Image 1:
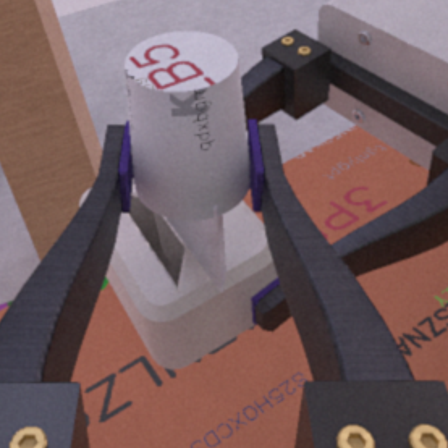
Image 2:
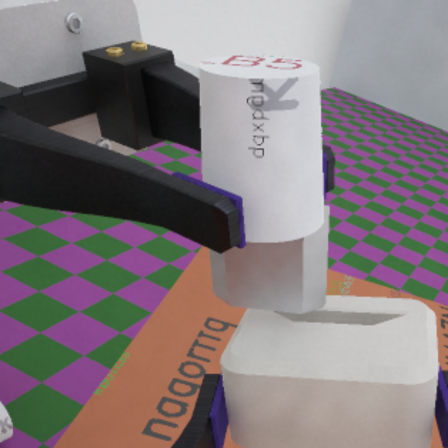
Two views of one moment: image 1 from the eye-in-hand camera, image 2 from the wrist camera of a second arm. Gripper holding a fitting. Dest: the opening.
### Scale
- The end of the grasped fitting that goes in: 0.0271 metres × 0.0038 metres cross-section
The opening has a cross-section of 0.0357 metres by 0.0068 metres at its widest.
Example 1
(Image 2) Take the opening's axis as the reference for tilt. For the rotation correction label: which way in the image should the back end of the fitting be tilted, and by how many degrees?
Left, 3°
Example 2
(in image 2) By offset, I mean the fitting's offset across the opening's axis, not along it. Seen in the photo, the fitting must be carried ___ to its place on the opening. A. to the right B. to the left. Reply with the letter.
A
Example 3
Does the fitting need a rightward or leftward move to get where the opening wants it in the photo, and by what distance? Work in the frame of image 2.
Rightward, 15.9 mm
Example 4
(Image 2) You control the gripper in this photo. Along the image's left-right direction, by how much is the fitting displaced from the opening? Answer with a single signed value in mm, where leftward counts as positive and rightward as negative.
+15.9 mm
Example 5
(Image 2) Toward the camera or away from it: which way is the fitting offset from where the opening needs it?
Toward
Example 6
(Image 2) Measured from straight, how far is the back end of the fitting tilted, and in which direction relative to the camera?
5°, toward the camera
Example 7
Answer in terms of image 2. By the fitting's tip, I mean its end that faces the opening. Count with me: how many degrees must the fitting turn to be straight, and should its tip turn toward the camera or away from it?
5 degrees, toward the camera.
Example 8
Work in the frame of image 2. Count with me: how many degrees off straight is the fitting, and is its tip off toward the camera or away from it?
5 degrees, away from the camera.
